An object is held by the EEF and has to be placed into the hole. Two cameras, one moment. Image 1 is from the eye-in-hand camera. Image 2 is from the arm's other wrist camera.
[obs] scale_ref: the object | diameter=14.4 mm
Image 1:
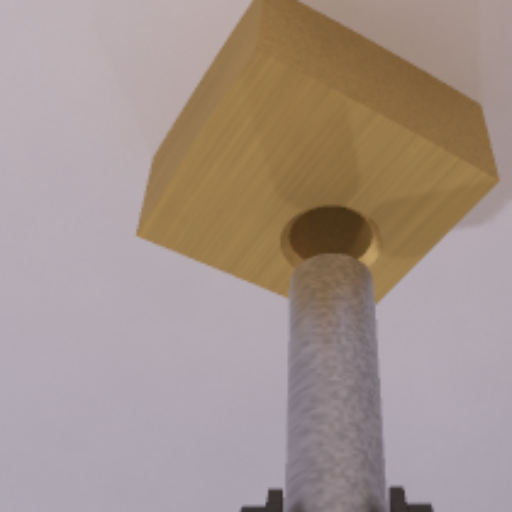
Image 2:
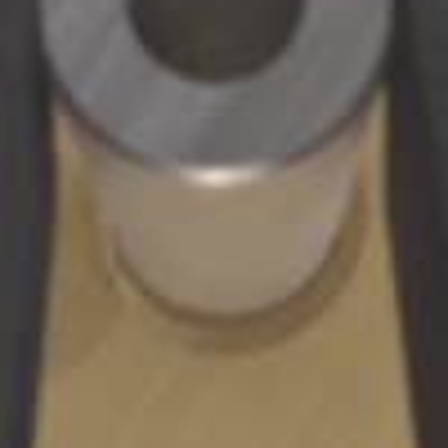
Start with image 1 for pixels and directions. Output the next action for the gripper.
It's lined up and straight, so guide it straight in.

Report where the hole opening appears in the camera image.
(331, 243)

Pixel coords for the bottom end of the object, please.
(331, 283)

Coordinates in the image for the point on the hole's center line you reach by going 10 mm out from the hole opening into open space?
(331, 283)

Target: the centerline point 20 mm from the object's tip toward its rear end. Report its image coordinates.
(333, 375)

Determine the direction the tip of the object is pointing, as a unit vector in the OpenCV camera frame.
[-0.02, -0.80, 0.60]

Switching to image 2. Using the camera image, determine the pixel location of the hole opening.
(224, 206)

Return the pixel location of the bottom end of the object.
(224, 190)

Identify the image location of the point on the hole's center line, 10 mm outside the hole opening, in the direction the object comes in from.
(224, 186)

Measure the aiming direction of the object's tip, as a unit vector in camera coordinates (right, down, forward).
[0.01, 0.34, 0.94]

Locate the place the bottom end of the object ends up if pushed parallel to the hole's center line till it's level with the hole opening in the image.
(224, 210)

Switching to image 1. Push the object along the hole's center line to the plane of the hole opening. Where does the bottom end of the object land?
(331, 242)
